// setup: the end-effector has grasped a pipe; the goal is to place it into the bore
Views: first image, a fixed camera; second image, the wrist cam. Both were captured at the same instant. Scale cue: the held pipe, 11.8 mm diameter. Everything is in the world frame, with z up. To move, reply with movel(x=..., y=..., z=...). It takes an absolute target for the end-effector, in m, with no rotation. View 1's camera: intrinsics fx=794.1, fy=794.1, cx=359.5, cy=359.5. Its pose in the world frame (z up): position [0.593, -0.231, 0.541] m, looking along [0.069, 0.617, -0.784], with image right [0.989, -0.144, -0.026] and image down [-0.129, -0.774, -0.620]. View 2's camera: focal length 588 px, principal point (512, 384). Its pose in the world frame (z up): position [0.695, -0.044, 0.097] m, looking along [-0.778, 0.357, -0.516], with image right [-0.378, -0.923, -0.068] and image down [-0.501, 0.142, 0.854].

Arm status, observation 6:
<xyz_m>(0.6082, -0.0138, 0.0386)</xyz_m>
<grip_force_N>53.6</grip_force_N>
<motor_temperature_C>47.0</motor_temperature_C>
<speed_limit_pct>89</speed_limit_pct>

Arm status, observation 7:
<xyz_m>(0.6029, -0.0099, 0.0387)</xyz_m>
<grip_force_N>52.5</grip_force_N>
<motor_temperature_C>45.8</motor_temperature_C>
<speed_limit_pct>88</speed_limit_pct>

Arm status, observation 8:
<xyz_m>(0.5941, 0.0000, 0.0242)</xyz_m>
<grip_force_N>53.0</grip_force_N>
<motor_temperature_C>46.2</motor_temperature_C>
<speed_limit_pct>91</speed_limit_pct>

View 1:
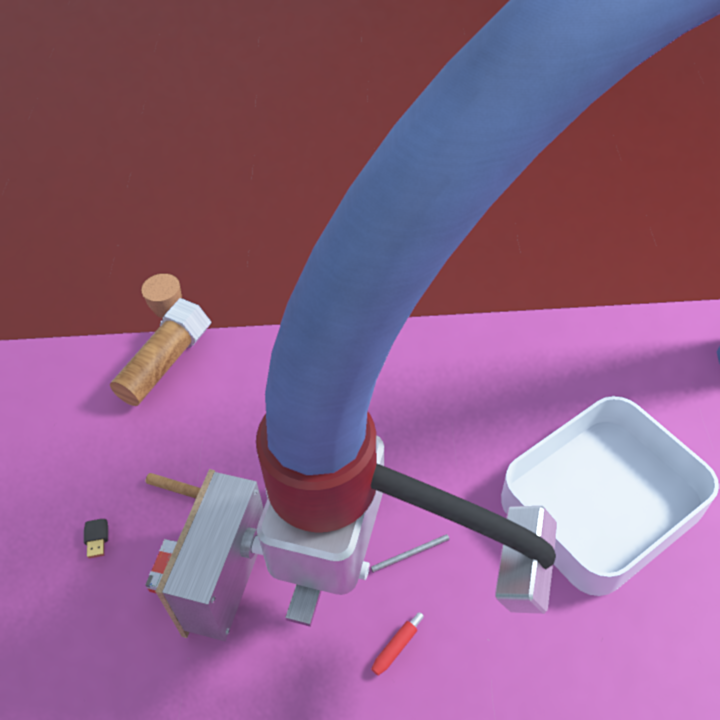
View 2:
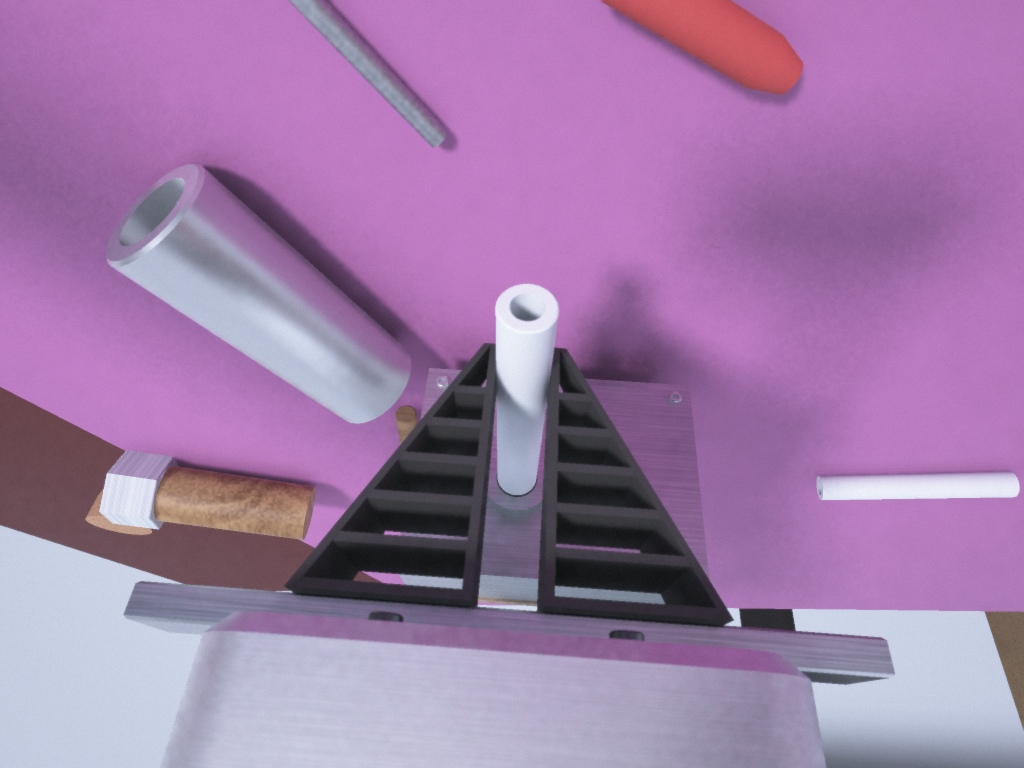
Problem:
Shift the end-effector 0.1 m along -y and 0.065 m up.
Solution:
movel(x=0.5941, y=-0.1000, z=0.0892)
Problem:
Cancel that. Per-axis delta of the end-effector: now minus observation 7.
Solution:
(-0.0088, 0.0099, -0.0145)
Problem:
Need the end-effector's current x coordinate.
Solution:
0.5941
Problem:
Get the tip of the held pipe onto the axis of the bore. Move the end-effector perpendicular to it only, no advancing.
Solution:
movel(x=0.5941, y=0.0000, z=0.0244)
